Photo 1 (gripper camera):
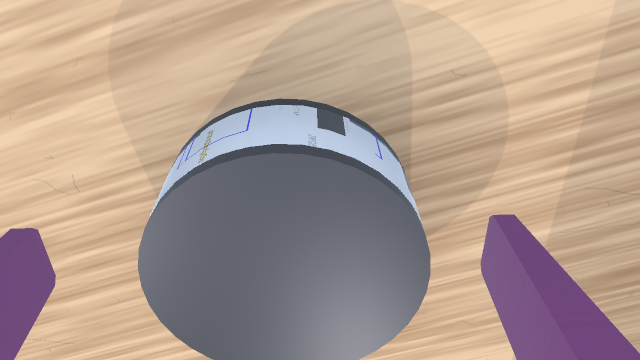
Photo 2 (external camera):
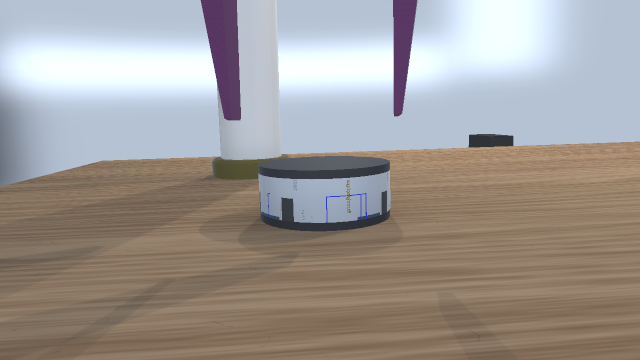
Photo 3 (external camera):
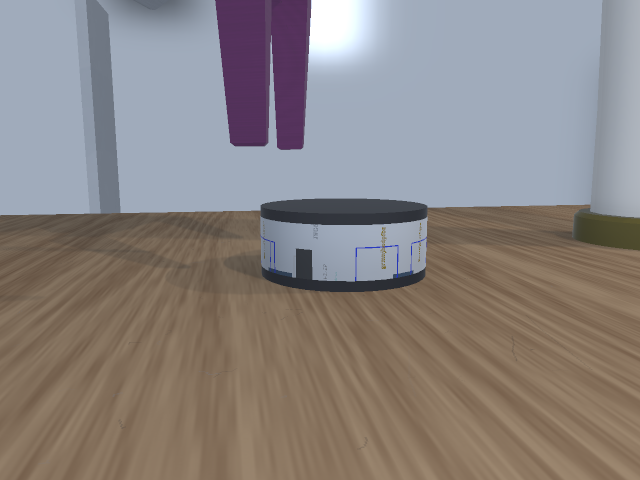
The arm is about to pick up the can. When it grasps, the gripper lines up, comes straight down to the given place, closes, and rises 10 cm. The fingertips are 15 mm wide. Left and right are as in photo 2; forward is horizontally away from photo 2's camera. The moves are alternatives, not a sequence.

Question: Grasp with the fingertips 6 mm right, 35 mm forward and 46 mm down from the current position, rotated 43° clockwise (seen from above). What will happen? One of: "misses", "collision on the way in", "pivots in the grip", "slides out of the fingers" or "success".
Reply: success

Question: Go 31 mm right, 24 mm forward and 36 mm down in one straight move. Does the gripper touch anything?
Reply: Yes.

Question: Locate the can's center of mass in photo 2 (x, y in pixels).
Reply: (324, 188)
